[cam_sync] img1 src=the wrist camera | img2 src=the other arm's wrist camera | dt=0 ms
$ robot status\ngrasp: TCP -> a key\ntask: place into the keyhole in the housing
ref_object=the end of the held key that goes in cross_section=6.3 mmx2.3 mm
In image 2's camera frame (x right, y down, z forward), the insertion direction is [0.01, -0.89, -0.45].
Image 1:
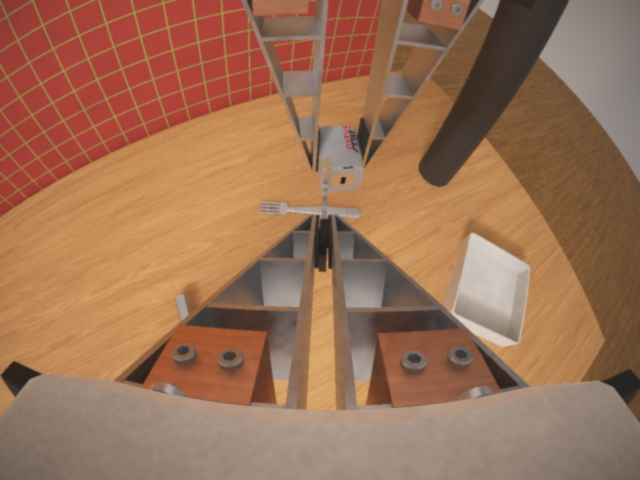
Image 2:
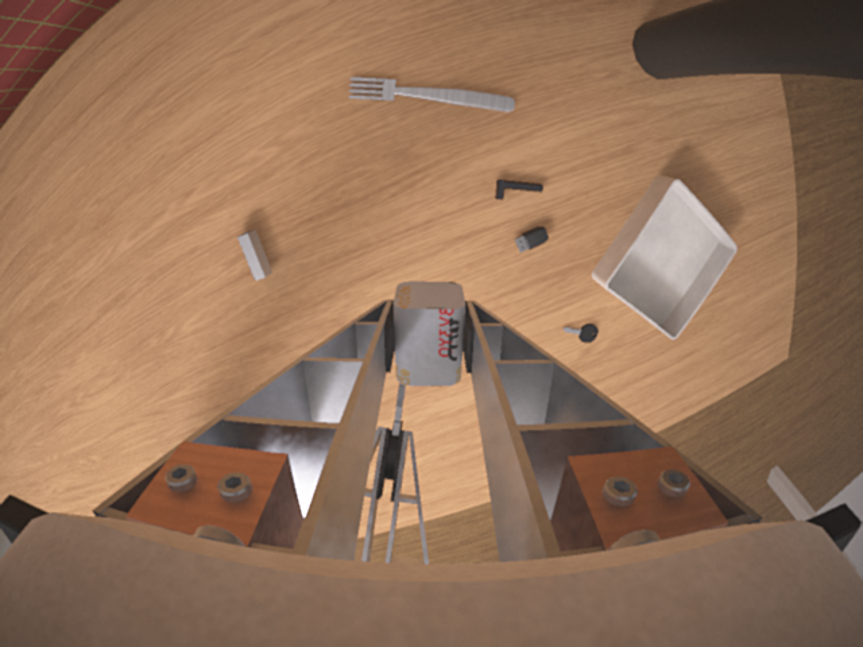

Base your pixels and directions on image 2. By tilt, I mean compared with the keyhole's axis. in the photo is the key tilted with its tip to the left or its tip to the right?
right

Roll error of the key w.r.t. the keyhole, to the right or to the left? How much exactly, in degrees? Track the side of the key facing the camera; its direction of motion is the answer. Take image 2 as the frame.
Hard to tell from this view: probably between 17° left and 14° right. I'd look again from closer, or from another side.

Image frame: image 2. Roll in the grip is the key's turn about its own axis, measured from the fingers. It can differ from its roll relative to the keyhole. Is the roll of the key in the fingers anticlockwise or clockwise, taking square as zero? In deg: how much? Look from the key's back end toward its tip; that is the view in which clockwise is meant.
Hard to tell from this view: somewhere between 21° clockwise and 10° anticlockwise. I'd look again from closer, or from another side.

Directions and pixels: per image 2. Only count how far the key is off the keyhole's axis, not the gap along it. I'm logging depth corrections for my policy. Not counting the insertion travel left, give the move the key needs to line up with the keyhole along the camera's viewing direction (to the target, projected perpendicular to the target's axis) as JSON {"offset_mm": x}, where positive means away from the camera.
{"offset_mm": 4.0}

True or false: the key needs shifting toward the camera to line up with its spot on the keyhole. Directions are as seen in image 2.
False

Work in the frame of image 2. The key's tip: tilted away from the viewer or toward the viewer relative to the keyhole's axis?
Toward

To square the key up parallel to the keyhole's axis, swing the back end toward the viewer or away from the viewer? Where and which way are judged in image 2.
Toward

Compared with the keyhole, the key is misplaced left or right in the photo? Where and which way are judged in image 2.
Left
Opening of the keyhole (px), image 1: x=343, y=180
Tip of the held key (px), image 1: x=325, y=181
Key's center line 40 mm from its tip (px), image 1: x=322, y=262
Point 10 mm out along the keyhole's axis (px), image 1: x=345, y=197
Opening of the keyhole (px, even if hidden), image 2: x=430, y=370
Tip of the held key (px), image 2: x=402, y=385
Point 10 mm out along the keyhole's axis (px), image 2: x=430, y=394
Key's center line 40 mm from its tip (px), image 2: x=392, y=463
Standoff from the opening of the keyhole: 3.1 mm
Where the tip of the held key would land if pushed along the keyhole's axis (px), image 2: x=402, y=377
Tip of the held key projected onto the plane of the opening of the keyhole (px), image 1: x=325, y=176

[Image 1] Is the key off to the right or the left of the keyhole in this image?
The left

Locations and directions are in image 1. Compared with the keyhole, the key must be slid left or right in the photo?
Right

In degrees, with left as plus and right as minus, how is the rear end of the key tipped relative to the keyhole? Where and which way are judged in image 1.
+8°

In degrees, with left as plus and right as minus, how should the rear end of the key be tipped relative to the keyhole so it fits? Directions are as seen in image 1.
-8°
